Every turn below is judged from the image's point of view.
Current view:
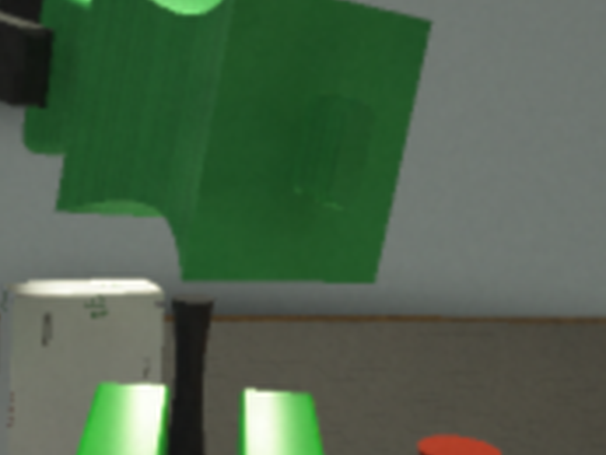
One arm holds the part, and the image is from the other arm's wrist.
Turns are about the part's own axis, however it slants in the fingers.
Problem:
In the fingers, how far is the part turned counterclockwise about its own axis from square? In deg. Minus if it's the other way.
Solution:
-4
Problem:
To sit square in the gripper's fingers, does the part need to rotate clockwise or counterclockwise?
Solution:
Counterclockwise
